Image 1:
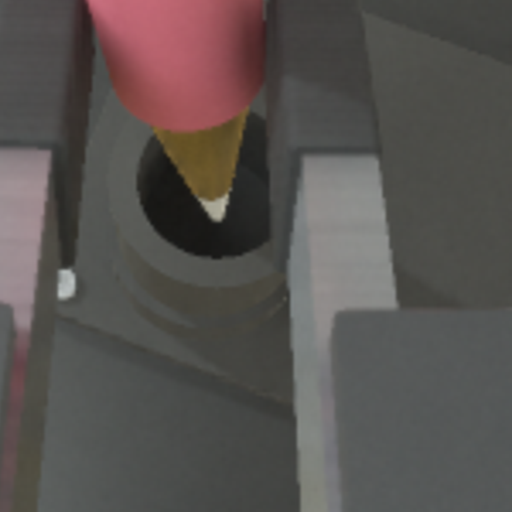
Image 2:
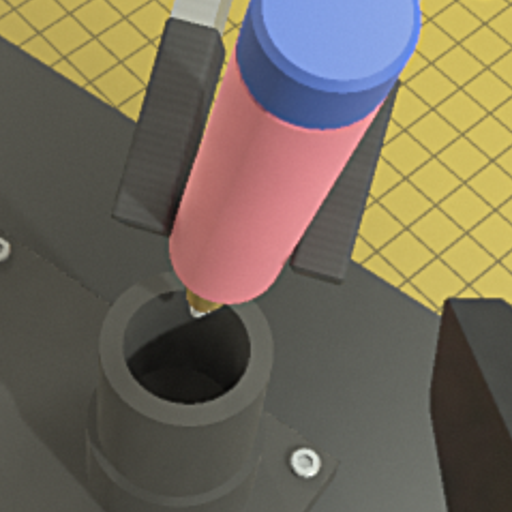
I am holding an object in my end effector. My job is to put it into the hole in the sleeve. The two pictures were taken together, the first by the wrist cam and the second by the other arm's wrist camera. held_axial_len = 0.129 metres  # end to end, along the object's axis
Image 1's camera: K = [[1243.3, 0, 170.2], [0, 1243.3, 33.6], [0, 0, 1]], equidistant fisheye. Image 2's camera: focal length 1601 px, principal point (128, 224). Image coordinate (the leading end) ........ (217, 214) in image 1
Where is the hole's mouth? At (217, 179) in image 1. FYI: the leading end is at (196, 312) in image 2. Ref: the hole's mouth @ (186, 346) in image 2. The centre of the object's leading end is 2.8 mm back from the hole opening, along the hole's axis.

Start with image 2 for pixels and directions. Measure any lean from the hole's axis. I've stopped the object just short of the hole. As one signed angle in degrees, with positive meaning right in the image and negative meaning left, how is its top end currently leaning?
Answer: 5°
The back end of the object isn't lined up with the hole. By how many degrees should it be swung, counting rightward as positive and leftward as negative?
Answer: -5°
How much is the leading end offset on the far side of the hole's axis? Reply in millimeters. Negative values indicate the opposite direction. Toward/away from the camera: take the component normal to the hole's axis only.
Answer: 6
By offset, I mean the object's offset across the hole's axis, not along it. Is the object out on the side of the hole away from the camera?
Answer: Yes
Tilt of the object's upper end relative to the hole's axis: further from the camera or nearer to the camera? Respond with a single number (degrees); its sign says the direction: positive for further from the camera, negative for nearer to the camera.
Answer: -14
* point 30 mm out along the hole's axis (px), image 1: (225, 121)
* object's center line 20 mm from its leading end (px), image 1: (204, 148)
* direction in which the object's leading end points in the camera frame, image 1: [0.11, 0.55, 0.83]
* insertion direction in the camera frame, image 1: [0.00, 0.35, 0.94]
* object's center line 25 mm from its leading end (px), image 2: (213, 275)
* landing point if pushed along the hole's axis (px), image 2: (195, 319)
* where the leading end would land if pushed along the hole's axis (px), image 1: (216, 218)
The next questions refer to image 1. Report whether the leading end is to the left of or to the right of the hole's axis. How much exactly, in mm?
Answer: 0 mm
